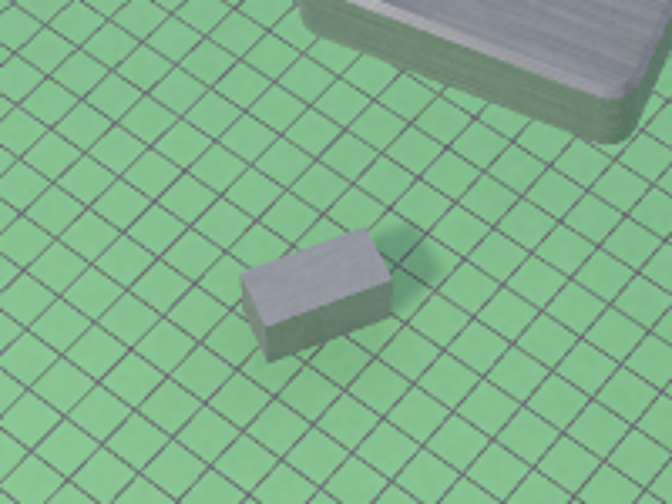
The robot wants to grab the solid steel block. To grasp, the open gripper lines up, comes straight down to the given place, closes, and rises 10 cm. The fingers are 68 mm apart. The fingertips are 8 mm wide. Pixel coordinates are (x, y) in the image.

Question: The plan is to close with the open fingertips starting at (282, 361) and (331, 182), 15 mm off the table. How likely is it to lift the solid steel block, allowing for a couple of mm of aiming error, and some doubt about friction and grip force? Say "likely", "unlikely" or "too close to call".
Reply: likely
